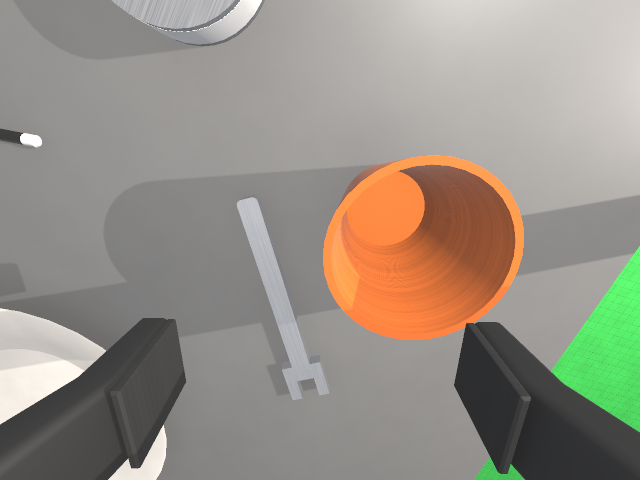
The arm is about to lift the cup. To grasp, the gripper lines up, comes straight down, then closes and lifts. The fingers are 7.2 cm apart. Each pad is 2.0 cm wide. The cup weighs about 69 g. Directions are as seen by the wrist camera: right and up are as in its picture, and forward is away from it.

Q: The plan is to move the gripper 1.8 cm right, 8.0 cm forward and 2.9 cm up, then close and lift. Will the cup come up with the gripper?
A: Yes

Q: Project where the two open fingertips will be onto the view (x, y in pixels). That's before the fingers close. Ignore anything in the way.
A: (285, 239) and (425, 241)

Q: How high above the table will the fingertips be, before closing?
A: 5.8 cm

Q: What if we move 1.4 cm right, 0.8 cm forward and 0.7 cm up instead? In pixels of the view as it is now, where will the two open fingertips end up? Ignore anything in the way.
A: (242, 316) and (495, 319)

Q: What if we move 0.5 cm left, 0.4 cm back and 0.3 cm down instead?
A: (153, 370) and (444, 374)

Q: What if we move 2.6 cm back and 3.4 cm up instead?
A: (115, 209) and (525, 213)

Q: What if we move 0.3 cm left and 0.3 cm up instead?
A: (171, 339) and (448, 342)

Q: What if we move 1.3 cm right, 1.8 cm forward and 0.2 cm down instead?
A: (247, 337) and (475, 340)

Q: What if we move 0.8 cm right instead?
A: (212, 351) and (489, 354)

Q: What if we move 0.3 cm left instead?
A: (170, 351) and (447, 354)

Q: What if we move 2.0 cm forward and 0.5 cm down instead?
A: (208, 343) and (432, 346)
